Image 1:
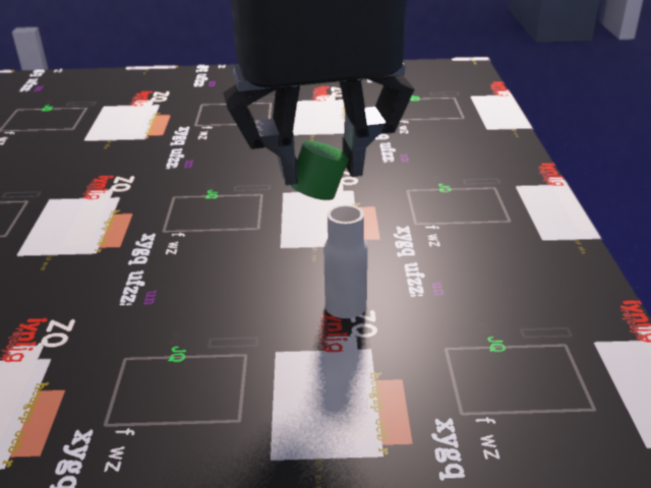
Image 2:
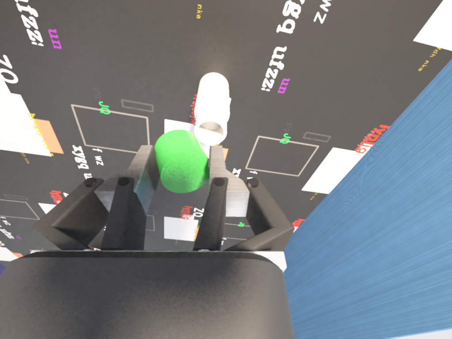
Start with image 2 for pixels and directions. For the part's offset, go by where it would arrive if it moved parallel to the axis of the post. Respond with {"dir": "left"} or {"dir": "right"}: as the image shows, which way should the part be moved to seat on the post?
{"dir": "right"}
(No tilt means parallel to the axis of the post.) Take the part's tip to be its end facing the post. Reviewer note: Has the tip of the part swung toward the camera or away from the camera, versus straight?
The tip has swung 11° away from the camera.
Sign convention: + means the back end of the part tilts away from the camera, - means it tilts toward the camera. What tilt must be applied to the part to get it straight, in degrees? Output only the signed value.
+11
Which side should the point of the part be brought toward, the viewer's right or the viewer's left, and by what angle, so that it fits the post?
The viewer's right, 20°
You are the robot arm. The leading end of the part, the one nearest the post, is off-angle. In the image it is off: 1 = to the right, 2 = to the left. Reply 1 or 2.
2
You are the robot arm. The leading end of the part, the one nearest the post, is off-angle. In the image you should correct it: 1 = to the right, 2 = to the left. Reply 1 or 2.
1
